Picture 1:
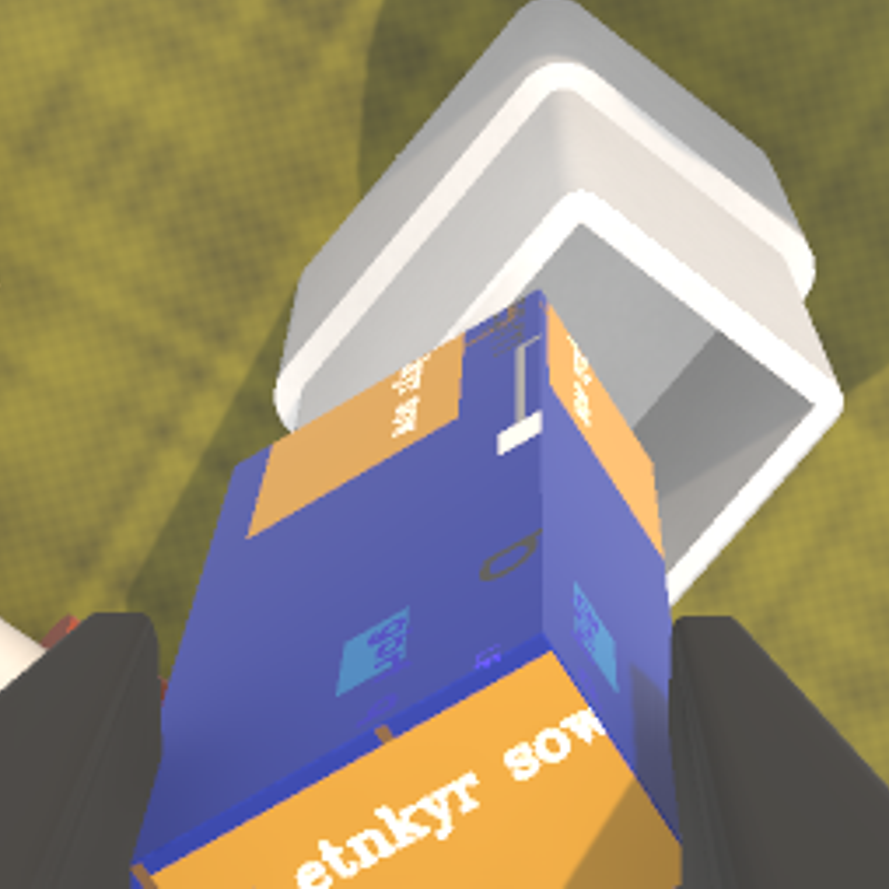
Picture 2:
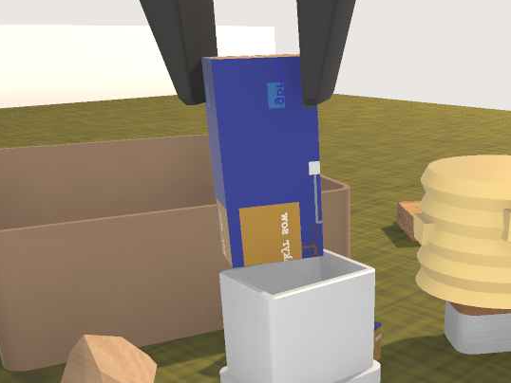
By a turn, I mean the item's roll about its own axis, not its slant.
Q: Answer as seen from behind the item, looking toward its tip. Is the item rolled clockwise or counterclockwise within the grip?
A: Counterclockwise
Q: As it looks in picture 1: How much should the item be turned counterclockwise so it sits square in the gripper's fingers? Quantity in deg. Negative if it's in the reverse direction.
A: -32
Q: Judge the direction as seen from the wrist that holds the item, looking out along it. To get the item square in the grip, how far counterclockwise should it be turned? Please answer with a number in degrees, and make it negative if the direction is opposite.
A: -32
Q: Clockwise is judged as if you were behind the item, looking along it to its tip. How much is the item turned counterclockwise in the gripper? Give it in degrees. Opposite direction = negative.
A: 32
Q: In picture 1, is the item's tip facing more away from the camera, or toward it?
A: Away
